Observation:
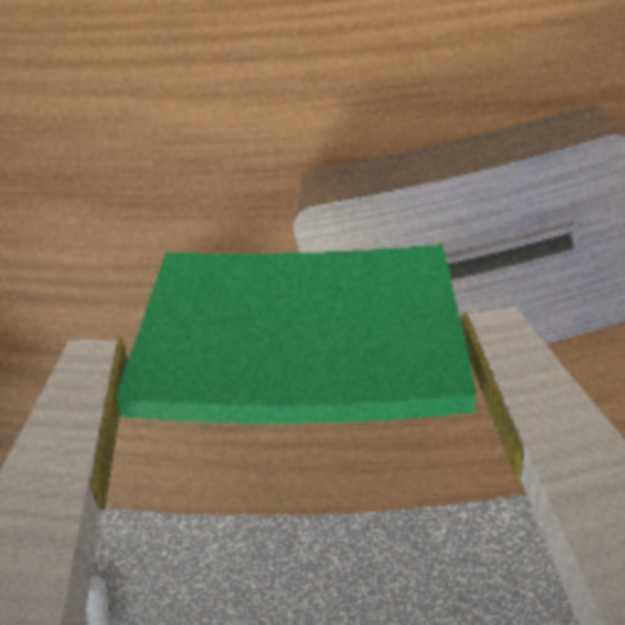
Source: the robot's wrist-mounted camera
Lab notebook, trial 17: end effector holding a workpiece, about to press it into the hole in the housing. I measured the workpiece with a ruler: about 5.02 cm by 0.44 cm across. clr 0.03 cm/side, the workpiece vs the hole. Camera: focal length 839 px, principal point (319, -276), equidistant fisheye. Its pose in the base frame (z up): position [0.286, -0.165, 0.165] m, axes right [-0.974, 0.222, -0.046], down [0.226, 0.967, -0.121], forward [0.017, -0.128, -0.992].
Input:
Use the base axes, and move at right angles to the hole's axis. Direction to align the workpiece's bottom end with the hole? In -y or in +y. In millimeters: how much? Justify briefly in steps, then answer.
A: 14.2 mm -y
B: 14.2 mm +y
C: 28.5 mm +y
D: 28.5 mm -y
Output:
Move right ≈ 31.7 mm, along [-0.99, 0.14, 0.00]
Move away from the camera ≈ 24.3 mm, along [0.14, 0.99, 0.00]
y: 31.7 × 0.14 + 24.3 × 0.99 = 28.5 mm
Answer: C
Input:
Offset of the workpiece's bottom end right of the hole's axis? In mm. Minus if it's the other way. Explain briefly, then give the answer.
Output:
Leading end at (303, 261), hole at (463, 268)
Gap along the axis ≈ 33.2 mm
Pushed straight in, it lands at (313, 188)
Its miss has a component of 144.6 px left
Scale that way ≈ 4.56 px/mm
Offset = 144.6 / 4.56 = 31.7 mm
Answer: -31.7
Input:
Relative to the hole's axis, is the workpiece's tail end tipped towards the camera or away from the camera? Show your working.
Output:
If it were straight, the workpiece would be seen about 30° from end-on
It's seen about 35° from end-on
Its tail end leans 35 - 30 = 5° away from the camera, so its leading end points towards the camera
Answer: Away
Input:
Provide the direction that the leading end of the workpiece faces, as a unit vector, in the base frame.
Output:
[0.01, -0.09, -1.00]
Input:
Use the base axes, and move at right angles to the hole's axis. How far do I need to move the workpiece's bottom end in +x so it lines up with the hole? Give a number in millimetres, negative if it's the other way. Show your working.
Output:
Move right ≈ 31.7 mm, along [-0.99, 0.14, 0.00]
Move away from the camera ≈ 24.3 mm, along [0.14, 0.99, 0.00]
x: 31.7 × -0.99 + 24.3 × 0.14 = -28.0 mm
Answer: -28.0
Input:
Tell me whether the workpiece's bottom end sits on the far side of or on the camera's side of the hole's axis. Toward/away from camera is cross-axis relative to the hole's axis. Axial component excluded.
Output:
Camera's side
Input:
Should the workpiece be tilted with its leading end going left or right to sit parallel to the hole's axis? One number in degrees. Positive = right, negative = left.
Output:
+1
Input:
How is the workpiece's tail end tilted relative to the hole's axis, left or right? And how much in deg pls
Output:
Right, 1°
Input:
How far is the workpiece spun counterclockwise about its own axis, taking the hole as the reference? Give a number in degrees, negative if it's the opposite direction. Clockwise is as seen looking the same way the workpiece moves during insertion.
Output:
-10
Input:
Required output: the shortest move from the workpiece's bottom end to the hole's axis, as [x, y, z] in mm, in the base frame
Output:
[-28.0, 28.5, 0.0]
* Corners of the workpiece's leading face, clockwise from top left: (165, 251), (443, 243), (443, 261), (168, 269)
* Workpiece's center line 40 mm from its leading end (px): (295, 407)
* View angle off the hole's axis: 31°
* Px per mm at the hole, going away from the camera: 3.6
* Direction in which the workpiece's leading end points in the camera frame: [0.01, 0.03, 1.00]
